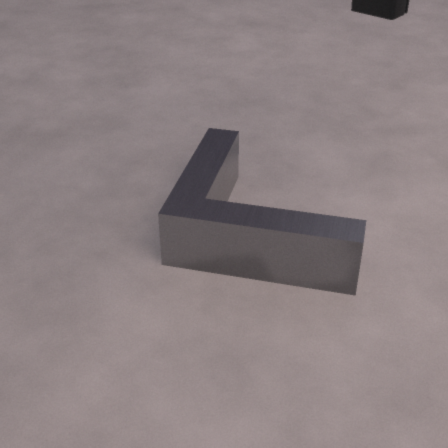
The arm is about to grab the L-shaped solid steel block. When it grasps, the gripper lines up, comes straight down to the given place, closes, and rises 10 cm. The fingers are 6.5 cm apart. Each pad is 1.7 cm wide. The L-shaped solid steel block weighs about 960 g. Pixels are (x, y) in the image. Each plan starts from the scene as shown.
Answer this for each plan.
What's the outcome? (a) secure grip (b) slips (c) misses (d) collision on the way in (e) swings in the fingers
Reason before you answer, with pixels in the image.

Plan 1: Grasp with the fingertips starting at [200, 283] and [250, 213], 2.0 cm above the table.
Way in: clear.
The fingers overlap it by 1.4 cm from their tips.
Width at the pads: 1.9 cm
Once gripped, the pads press on it head-on.
Weight: about 960 g
Center of mass: [235, 215], 2.3 cm horizontally from the middle of where it's gripped
The pads can hold that.
Answer: a

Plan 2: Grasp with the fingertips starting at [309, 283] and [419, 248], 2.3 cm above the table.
Way in: clear.
The fingers overlap it by 1.1 cm from their tips.
They meet a corner or a slope.
That's too steep for friction to hold.
Answer: b
